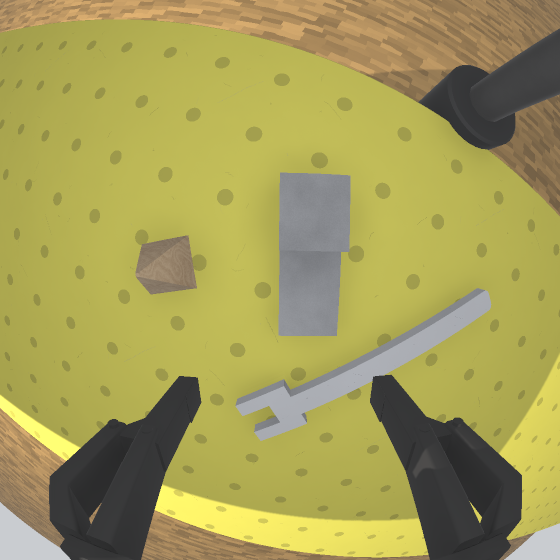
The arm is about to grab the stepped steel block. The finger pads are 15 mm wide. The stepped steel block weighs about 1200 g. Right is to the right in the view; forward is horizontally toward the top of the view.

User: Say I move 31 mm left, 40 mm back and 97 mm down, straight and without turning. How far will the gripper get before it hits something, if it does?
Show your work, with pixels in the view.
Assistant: Path of the gripper's tip: [285, 393] to [248, 373]
Height above the table: 112 mm to 15 mm
Nothing is in the way.
Answer: All the way

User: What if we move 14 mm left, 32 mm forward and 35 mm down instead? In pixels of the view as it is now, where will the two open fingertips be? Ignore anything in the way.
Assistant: [189, 312] and [337, 312]

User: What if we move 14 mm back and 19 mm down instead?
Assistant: [210, 393] and [359, 392]
